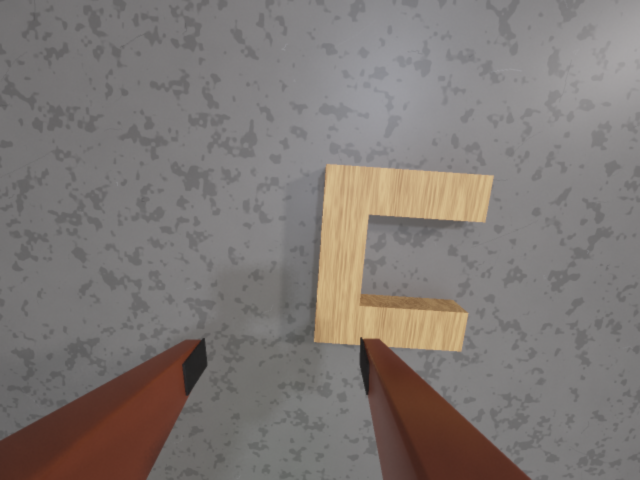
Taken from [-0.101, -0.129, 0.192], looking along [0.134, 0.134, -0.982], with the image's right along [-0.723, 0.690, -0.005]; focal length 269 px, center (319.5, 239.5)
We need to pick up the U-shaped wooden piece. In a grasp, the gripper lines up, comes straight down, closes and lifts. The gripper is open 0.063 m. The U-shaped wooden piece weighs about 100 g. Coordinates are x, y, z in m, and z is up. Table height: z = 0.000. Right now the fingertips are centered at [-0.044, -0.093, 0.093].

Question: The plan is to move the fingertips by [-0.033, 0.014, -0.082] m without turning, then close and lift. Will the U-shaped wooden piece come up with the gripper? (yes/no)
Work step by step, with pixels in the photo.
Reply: Open fingertips: [301, 266] and [391, 265]
Their height above the table: 0.011 m
Way in: clear.
The fingers overlap it by 0.011 m from their tips.
Width at the pads: 0.029 m
Once gripped, the pads press on it head-on.
Weight: about 100 g
Center of mass: [381, 258], 0.030 m horizontally from the middle of where it's gripped
The pads can hold that.
Answer: yes

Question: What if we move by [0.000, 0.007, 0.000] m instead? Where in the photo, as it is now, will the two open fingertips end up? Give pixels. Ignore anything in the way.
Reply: [219, 363] and [371, 362]

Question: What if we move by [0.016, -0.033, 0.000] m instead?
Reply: [119, 323] and [275, 322]

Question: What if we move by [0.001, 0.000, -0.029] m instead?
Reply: [228, 319] and [350, 319]
